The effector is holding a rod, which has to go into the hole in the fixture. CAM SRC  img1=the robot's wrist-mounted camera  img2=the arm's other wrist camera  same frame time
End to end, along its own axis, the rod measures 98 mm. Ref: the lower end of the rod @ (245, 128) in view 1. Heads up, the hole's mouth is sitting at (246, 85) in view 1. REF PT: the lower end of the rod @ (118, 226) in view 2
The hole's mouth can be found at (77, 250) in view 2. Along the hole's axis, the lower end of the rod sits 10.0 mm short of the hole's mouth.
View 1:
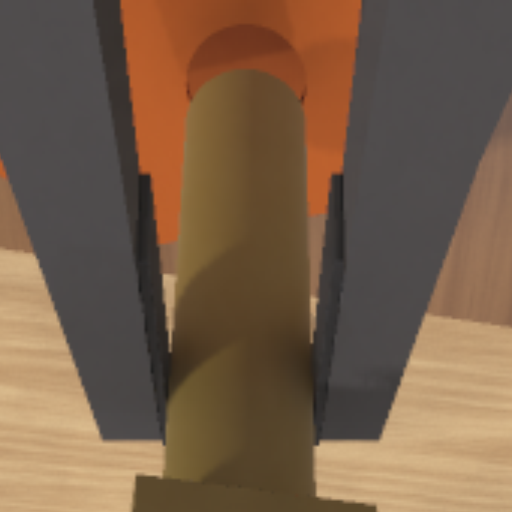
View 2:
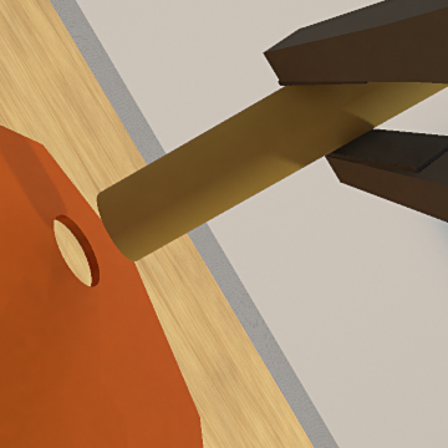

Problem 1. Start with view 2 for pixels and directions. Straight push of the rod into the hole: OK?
Yes. It's lined up and straight, so slide it straight in.
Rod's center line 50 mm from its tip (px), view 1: (240, 392)
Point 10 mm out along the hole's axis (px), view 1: (244, 128)
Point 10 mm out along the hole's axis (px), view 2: (119, 226)
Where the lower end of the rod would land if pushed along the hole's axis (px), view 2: (77, 249)
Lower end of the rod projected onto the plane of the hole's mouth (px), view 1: (246, 85)
